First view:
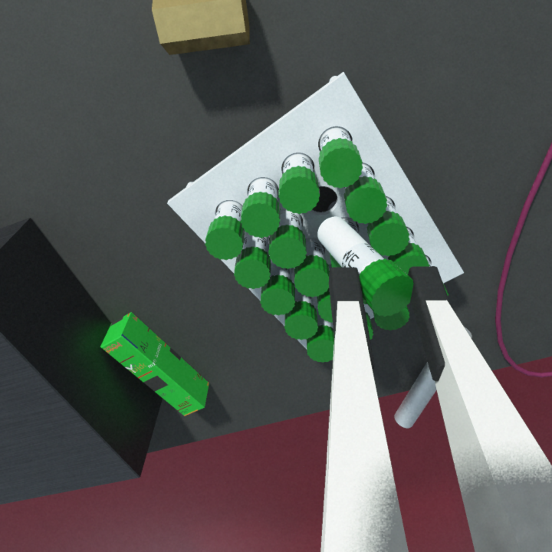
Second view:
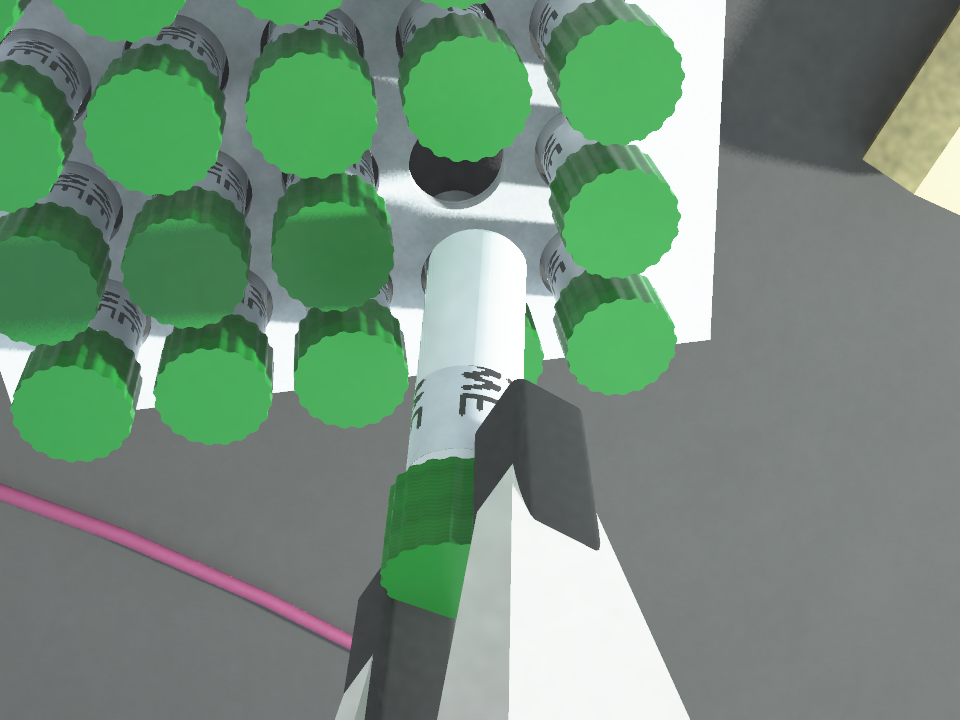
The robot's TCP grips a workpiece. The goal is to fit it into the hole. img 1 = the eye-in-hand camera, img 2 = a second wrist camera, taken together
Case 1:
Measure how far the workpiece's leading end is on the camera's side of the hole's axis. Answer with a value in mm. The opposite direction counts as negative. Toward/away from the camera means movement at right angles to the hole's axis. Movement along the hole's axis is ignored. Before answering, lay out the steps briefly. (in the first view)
The first view: leading end at [331, 230], hole at [321, 201]
The second view: leading end at [477, 261], hole at [457, 165]
Let g be the gap along the axis, d the offset away from the first view's camera, and s the offset to the right in the first view
s ≈ 2.1 mm
In the first view it looks 11.8 mm out along the axis: 0.45 g + 0.89 d - 0.01 s = 11.8
In the second view it looks 12.5 mm out along the axis: 0.38 g - 0.54 d + 0.75 s = 12.5
Solving: g = 27.7 mm, d = -0.7 mm
=> 0.7

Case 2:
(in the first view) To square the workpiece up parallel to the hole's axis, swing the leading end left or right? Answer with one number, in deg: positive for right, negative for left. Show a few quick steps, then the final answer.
Leading end at [331, 230]
30 mm back along its center line: [367, 269]
If it were straight, that would be at [337, 274]
The difference has a component of 30.7 px right
At about 2.95 px/mm, that's 30.7 / 2.95 = 10.4 mm
Its tail end leans asin(10.4 / 30) = 20° that way, so its leading end points left
=> 20

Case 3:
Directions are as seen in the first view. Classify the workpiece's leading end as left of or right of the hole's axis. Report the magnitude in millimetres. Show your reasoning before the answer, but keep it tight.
Leading end at [331, 230], hole at [321, 201]
Gap along the axis ≈ 27.4 mm
Pushed straight in, it lands at [326, 199]
Its miss has a component of 4.9 px right
Scale that way ≈ 2.26 px/mm
Offset = 4.9 / 2.26 = 2.2 mm
=> right, 2.2 mm

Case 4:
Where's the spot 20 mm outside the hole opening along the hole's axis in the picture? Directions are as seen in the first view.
[324, 222]

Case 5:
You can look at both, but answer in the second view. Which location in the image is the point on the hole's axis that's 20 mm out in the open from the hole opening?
[473, 221]

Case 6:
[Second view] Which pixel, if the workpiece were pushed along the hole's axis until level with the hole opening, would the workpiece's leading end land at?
[455, 179]
